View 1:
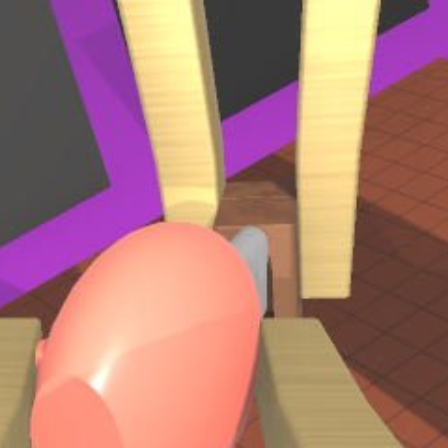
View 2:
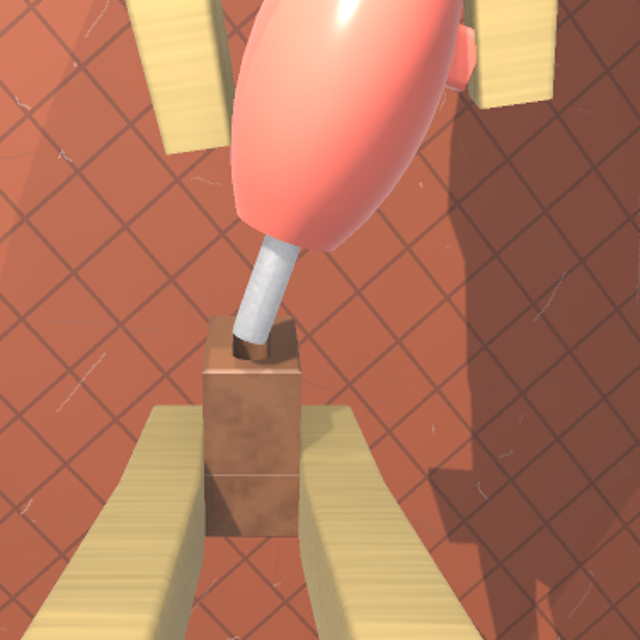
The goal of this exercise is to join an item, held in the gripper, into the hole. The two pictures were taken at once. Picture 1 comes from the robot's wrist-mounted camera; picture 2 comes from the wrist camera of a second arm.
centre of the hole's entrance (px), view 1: [256, 297]
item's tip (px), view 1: [254, 272]
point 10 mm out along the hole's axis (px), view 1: [252, 323]
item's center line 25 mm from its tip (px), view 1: [182, 346]
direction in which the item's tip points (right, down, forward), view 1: [0.47, -0.44, 0.77]
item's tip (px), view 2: [251, 327]
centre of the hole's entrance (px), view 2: [251, 340]
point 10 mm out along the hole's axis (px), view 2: [251, 268]
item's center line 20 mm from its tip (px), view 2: [304, 178]
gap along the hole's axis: 3.6 mm
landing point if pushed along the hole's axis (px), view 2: [251, 354]
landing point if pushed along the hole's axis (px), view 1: [255, 263]
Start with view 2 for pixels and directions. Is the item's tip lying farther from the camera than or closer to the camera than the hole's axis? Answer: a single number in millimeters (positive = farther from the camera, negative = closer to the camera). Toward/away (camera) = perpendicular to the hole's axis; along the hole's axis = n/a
-5.7
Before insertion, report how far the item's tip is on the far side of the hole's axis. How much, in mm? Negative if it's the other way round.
-5.7
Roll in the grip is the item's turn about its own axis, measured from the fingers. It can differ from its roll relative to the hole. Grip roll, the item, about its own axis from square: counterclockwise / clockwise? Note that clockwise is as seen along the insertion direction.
counterclockwise
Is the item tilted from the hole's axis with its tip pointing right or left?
left
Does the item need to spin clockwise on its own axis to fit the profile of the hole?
no
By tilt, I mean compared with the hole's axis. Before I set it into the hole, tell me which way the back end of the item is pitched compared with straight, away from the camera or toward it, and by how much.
Away from the camera by 4°
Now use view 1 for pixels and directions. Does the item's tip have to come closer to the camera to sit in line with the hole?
no
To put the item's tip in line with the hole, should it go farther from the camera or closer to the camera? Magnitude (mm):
5.6 mm farther
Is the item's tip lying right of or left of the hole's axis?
left
